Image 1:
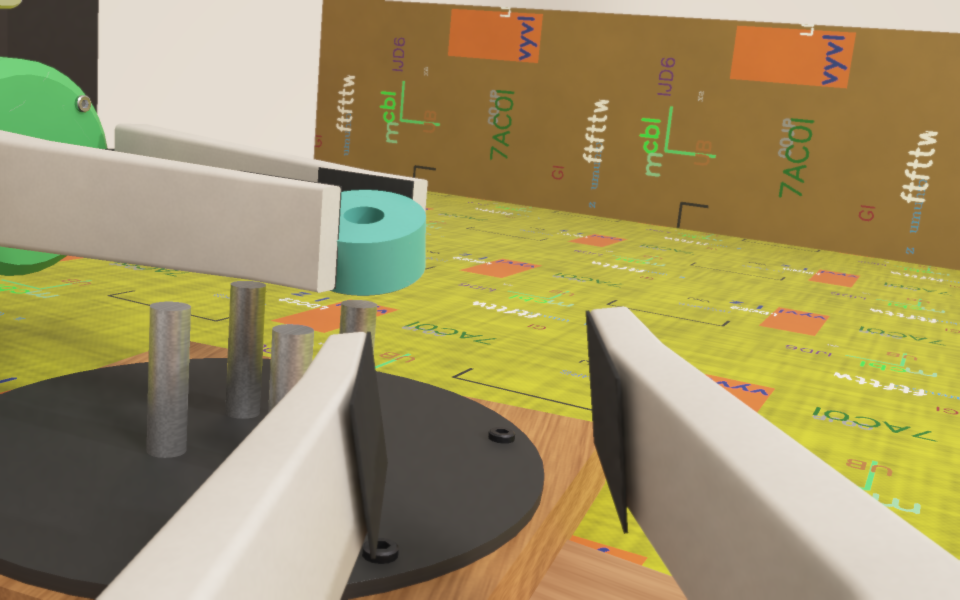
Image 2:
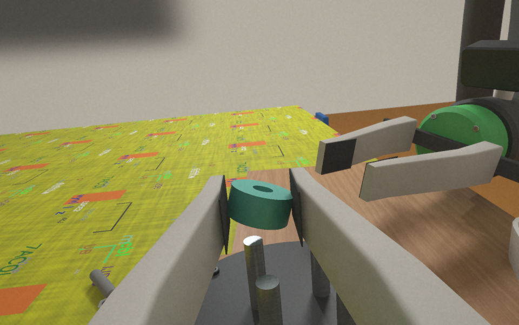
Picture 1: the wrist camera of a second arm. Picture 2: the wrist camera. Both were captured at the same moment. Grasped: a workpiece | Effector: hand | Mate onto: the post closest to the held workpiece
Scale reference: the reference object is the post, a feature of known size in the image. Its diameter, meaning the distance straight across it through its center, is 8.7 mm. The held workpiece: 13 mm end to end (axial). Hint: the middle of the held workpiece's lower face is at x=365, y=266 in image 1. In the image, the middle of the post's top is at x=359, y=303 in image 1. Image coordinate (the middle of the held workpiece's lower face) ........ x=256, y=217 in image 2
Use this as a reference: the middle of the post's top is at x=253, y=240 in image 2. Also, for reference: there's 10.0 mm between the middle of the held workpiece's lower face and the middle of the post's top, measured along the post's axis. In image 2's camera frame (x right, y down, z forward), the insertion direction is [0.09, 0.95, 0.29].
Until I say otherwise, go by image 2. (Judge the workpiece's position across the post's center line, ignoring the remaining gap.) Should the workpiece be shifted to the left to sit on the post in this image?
Yes
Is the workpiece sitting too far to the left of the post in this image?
No
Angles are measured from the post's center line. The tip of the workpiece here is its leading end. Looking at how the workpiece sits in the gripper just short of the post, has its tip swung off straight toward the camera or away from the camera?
Its tip has swung 6° toward the camera.
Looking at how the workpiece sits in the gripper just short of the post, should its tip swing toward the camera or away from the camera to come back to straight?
Its tip should swing 6° away from the camera.
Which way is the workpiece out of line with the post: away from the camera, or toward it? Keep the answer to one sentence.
It is out of line away from the camera.
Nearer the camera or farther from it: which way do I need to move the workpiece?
Nearer the camera.
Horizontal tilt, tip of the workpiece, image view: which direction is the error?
Left
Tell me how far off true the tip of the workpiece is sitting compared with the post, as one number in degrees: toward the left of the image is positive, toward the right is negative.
17°
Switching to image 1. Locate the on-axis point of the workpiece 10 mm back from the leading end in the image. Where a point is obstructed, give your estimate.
x=364, y=228
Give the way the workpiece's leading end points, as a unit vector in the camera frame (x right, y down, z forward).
[-0.04, 0.87, 0.50]
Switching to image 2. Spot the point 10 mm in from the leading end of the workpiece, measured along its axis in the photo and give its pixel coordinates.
x=261, y=196
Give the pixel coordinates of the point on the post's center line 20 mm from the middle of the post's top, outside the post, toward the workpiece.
x=248, y=199
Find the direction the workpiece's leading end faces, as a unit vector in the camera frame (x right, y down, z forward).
[-0.20, 0.96, 0.17]
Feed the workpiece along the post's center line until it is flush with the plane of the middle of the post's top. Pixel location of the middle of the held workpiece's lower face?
x=258, y=237
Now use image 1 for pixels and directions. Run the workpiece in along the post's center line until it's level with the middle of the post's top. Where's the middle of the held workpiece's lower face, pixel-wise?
x=362, y=307
